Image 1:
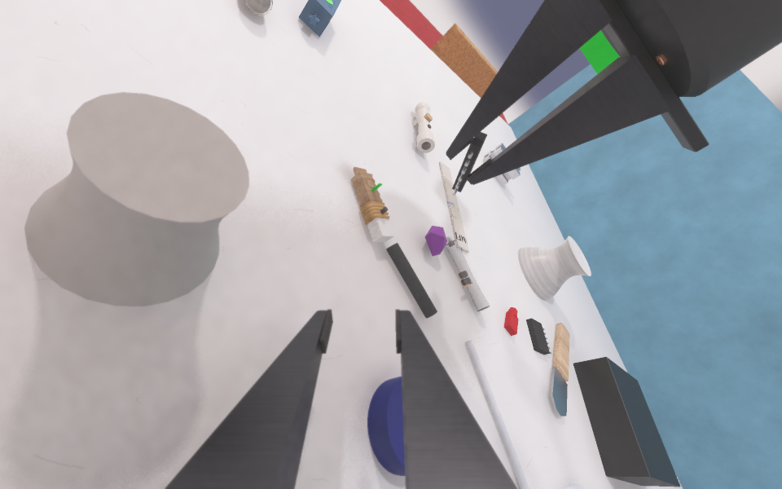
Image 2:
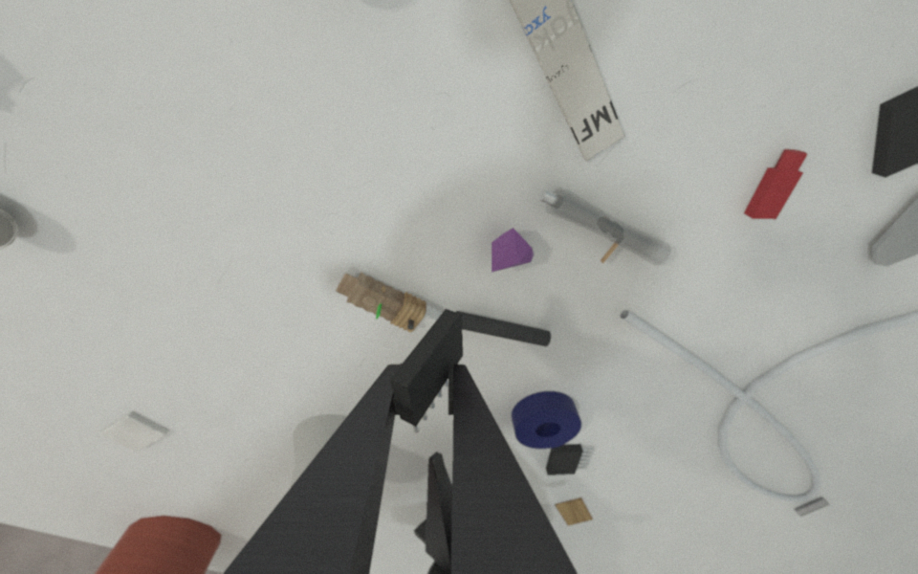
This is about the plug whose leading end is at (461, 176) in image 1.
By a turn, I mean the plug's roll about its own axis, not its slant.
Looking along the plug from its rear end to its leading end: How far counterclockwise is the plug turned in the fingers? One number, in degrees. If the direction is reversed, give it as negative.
-29
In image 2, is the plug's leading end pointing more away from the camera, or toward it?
away
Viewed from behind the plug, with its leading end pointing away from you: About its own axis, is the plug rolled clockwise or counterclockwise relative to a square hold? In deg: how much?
29° clockwise
